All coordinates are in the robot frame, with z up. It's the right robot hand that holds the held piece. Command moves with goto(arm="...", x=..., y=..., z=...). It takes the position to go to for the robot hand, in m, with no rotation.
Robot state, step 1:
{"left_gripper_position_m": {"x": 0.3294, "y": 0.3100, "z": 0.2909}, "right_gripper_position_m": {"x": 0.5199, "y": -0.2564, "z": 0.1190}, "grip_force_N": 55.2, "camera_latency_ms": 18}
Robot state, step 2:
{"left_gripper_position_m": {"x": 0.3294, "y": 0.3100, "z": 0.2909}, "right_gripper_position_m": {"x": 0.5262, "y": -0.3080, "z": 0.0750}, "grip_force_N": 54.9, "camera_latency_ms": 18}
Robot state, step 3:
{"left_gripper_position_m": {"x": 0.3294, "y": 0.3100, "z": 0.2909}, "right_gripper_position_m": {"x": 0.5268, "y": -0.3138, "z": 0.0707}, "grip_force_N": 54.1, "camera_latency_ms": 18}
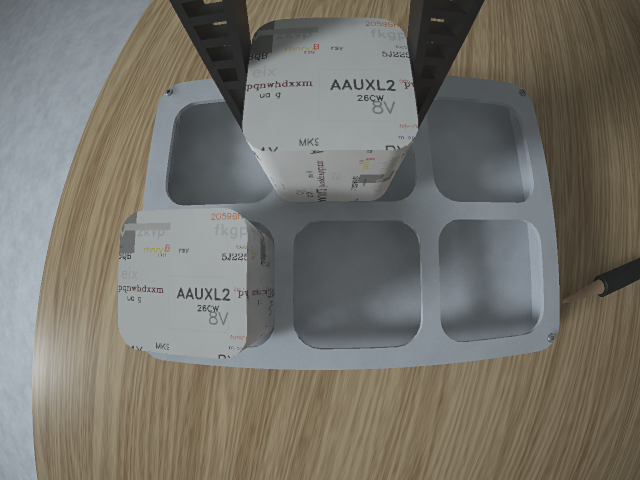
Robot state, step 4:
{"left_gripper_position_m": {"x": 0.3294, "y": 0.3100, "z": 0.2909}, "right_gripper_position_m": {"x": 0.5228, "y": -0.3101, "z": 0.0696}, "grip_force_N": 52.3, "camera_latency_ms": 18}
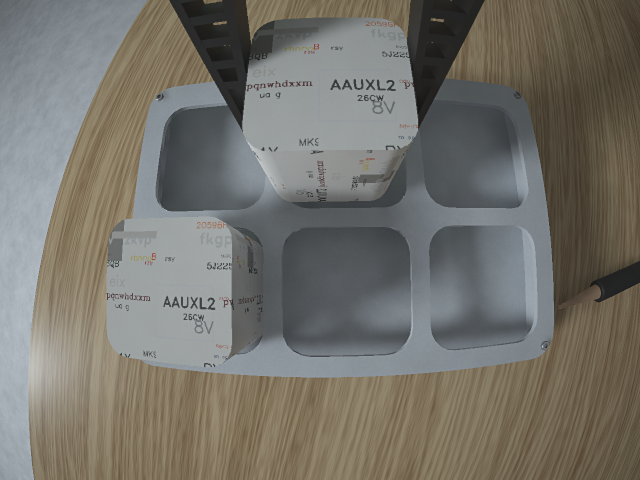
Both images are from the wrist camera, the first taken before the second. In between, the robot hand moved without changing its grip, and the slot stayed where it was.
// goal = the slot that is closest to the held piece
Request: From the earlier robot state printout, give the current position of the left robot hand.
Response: {"x": 0.3294, "y": 0.3100, "z": 0.2909}
